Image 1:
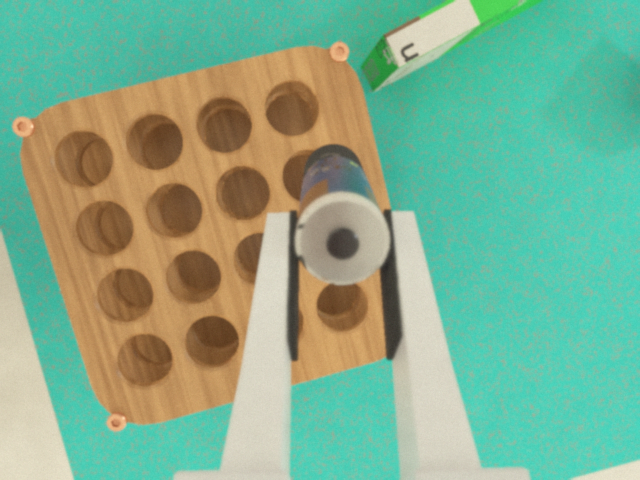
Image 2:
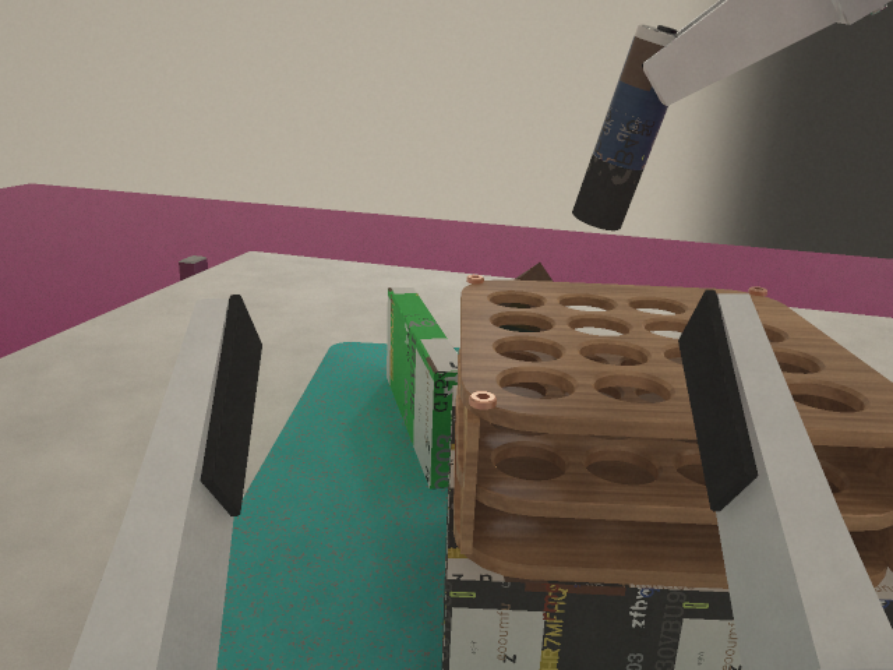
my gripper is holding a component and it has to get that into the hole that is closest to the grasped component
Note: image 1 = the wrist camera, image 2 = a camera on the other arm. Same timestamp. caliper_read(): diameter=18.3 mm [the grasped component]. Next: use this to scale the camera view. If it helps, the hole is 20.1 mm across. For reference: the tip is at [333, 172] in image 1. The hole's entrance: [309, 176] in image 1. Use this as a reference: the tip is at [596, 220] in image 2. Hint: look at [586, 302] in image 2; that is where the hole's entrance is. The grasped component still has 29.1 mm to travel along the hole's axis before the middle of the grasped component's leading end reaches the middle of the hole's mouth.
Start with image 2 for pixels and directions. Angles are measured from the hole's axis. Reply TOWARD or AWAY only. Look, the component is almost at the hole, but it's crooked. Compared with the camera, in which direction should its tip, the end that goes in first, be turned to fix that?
TOWARD
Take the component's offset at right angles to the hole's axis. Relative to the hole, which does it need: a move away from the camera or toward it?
toward
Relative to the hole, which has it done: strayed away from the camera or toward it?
away
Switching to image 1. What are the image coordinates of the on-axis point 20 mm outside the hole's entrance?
[314, 174]
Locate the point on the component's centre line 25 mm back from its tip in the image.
[335, 192]
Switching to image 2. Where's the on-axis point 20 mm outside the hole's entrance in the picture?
[592, 248]
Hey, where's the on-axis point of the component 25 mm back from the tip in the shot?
[621, 153]
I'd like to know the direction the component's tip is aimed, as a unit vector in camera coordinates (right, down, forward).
[-0.25, 0.85, 0.47]
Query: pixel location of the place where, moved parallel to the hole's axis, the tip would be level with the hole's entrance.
[587, 298]
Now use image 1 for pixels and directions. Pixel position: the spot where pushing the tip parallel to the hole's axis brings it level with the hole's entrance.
[323, 175]
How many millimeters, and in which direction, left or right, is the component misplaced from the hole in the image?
5.2 mm, right
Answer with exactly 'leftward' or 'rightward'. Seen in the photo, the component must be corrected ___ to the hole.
leftward
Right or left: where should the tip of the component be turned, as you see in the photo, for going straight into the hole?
left
